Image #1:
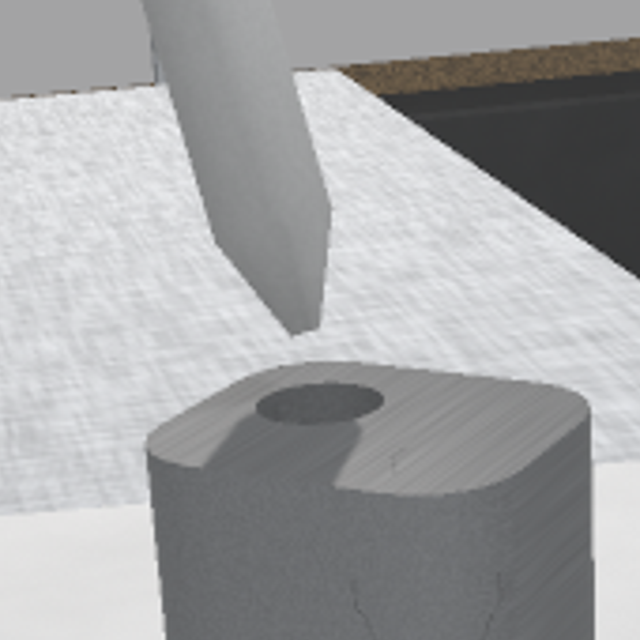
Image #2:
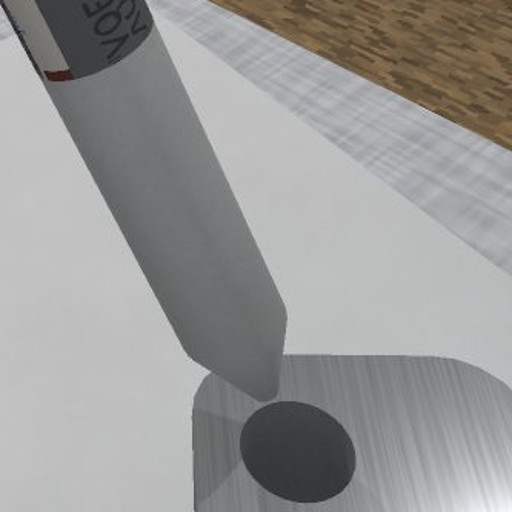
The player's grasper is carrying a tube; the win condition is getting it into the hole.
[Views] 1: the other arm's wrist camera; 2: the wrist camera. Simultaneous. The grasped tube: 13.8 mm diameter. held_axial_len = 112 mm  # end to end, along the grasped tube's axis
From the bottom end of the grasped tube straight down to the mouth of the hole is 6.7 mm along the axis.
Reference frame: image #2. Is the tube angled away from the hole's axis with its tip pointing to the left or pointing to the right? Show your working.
Tip at (265, 391)
50 mm back along its center line: (115, 87)
If it were straight, that would be at (280, 96)
The difference has a component of 169.6 px to the left
At about 9.64 px/mm, that's 169.6 / 9.64 = 17.6 mm
Its tail end leans asin(17.6 / 50) = 21° that way, so its tip points to the right
=> right
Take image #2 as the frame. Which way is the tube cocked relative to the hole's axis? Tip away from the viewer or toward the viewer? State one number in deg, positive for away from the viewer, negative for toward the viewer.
-4
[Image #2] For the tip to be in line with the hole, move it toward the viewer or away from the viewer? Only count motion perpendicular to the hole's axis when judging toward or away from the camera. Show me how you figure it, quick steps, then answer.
Image #2: tip at (265, 391), hole at (296, 449)
Image #1: tip at (305, 332), hole at (320, 403)
Let g be the gap along the axis, d the offset away from image #2's camera, and s the offset to the right in image #2
s ≈ -4.4 mm
In image #2 it looks 6.3 mm out along the axis: 0.53 g + 0.85 d + 0.02 s = 6.3
In image #1 it looks 8.0 mm out along the axis: 0.95 g + 0.24 d - 0.21 s = 8.0
Solving: g = 6.6 mm, d = 3.4 mm
=> toward
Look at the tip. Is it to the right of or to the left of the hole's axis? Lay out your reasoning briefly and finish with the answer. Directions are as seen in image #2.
Tip at (265, 391), hole at (296, 449)
Gap along the axis ≈ 6.7 mm
Pushed straight in, it lands at (264, 420)
Its miss has a component of 35.0 px to the left
Scale that way ≈ 7.99 px/mm
Offset = 35.0 / 7.99 = 4.4 mm
=> left
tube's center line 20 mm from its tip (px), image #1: (253, 159)
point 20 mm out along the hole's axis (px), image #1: (307, 227)
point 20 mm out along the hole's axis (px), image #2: (305, 355)
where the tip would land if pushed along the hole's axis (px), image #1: (309, 388)
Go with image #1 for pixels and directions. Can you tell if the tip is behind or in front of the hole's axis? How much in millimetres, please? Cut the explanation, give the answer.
5.5 mm behind
